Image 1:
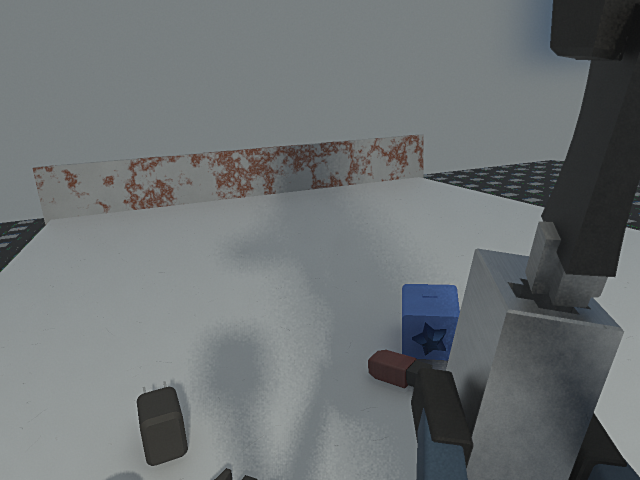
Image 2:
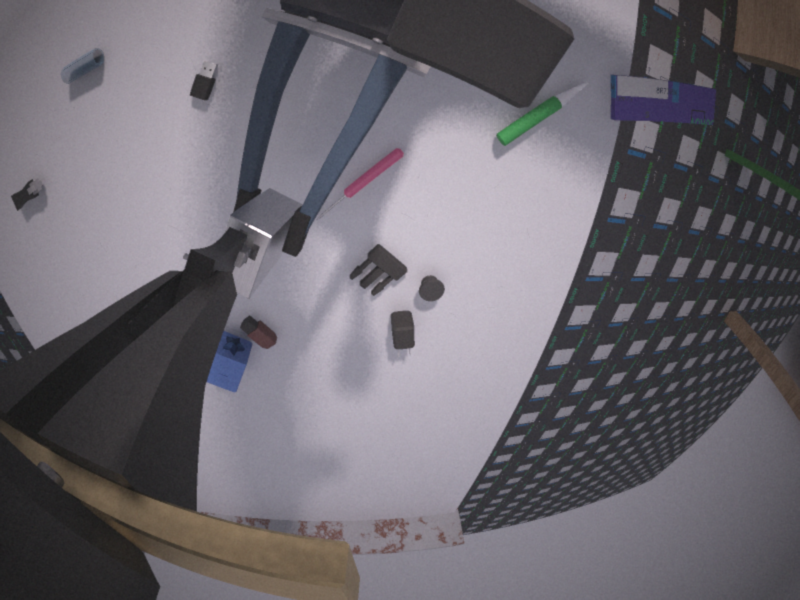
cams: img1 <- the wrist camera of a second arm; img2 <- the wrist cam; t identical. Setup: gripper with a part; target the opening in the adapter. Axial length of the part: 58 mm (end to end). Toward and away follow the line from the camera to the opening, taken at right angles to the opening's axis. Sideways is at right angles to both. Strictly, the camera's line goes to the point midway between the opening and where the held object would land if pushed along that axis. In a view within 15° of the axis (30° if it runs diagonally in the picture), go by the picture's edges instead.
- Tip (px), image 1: [560, 285]
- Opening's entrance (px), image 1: [547, 295]
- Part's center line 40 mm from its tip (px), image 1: [618, 110]
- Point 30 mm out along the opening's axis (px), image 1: [588, 162]
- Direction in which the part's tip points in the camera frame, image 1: [0.04, 0.82, 0.57]
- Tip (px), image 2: [236, 247]
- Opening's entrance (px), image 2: [243, 246]
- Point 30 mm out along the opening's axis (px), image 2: [212, 277]
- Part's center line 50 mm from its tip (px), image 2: [200, 278]
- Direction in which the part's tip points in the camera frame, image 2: [-0.21, -0.34, 0.92]
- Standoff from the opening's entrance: 0.0024 m
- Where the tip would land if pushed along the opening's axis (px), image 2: [238, 245]
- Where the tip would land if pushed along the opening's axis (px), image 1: [557, 295]
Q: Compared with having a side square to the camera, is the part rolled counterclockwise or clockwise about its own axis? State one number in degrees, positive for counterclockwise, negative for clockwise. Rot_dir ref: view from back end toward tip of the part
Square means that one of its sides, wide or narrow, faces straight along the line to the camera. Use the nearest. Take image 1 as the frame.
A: 24
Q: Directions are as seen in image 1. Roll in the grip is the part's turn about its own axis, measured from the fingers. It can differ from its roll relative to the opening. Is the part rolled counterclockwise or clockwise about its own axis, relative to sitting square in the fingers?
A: Clockwise
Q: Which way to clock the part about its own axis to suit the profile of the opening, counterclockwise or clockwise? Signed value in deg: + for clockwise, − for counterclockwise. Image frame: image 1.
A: 0
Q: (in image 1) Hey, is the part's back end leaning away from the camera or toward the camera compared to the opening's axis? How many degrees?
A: Toward, 18°
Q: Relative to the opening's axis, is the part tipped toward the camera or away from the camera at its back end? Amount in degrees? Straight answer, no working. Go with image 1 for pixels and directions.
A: Toward, 18°
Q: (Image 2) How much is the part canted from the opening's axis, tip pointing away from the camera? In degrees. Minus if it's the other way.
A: 18
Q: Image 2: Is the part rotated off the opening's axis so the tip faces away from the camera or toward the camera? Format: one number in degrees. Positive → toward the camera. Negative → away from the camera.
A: -18
